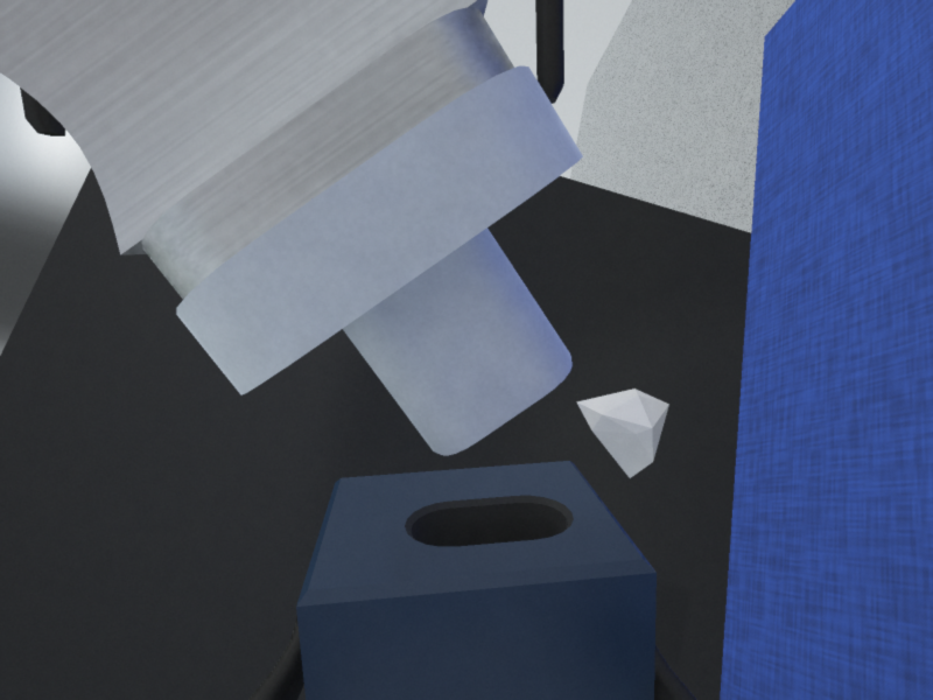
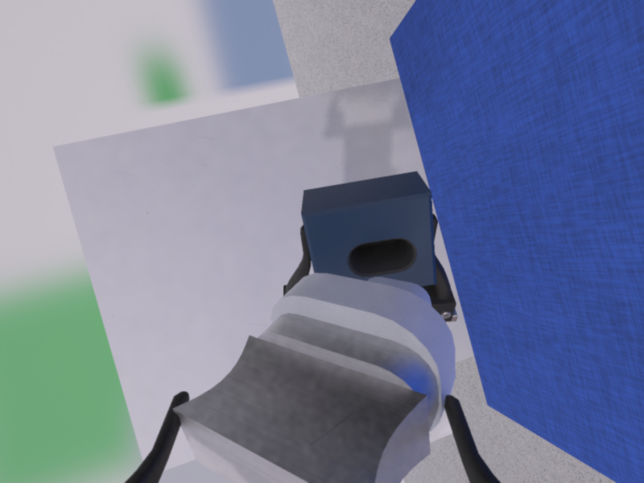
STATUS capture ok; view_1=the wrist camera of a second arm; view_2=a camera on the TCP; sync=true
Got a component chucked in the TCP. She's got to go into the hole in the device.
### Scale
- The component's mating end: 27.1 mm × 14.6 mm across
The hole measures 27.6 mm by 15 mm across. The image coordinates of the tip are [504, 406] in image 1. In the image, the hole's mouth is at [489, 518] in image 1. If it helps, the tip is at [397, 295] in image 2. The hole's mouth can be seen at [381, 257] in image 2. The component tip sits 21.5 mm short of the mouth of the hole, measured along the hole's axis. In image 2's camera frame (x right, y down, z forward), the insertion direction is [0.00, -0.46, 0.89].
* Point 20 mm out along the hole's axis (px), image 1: [485, 409]
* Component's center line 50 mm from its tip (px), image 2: [330, 390]
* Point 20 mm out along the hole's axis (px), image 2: [388, 284]
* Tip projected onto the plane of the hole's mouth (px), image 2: [389, 265]
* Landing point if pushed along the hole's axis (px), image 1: [508, 529]

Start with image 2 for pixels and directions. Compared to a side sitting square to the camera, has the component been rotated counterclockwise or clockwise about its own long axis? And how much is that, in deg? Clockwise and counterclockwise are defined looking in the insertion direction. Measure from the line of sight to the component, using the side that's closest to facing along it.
Counterclockwise, 30.9 deg

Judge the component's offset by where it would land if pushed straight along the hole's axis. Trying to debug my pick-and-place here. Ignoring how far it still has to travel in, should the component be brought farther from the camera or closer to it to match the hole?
Closer

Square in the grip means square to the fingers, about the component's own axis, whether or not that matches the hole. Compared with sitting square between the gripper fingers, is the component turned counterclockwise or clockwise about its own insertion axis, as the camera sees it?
Counterclockwise

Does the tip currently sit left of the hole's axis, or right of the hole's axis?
Right

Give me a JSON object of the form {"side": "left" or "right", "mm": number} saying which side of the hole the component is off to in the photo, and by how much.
{"side": "right", "mm": 2.0}

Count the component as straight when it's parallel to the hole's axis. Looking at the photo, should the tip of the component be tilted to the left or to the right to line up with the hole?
To the left.

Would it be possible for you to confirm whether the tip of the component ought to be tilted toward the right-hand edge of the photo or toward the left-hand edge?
It ought to be tilted toward the left-hand edge.

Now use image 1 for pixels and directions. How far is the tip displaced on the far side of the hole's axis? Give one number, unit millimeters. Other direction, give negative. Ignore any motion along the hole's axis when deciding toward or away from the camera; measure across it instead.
-4.1

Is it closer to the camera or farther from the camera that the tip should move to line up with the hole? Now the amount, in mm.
Farther, 4.1 mm

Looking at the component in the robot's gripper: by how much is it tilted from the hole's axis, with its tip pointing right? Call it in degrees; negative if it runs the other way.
31.7

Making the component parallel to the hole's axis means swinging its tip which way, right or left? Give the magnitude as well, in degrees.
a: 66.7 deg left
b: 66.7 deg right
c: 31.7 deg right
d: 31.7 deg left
d
